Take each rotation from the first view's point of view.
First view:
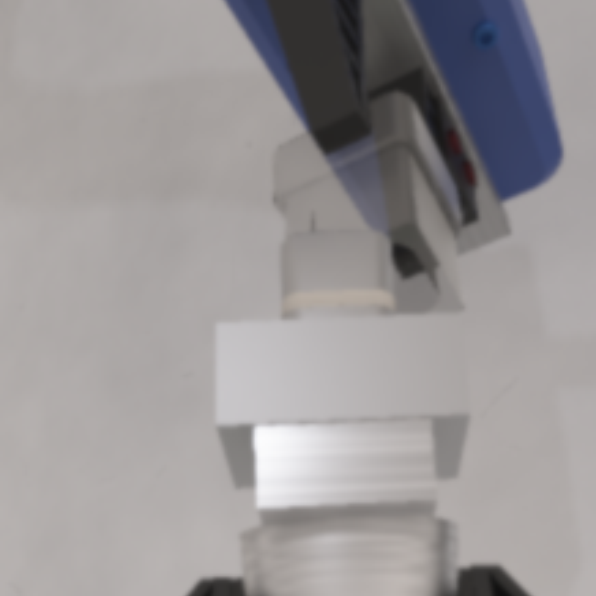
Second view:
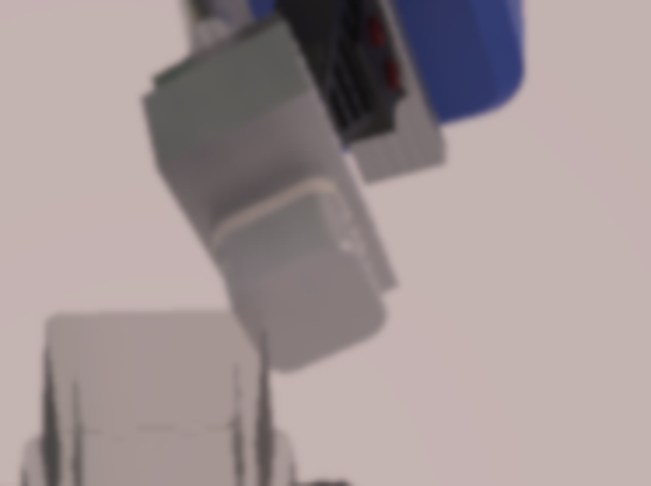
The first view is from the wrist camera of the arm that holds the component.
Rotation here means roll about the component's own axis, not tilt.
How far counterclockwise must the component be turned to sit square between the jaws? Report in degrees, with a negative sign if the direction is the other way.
0
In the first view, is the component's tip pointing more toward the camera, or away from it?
Away
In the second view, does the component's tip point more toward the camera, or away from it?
Toward
